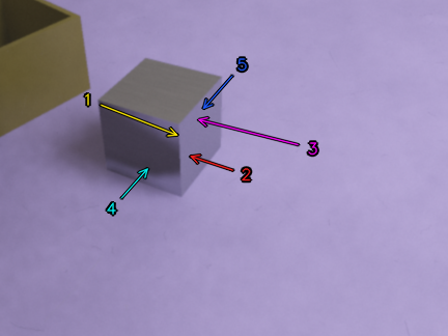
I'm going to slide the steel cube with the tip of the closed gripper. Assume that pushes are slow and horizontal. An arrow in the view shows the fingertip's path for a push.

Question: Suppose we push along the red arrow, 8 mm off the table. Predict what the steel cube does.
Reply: It slides along with almost no turn.
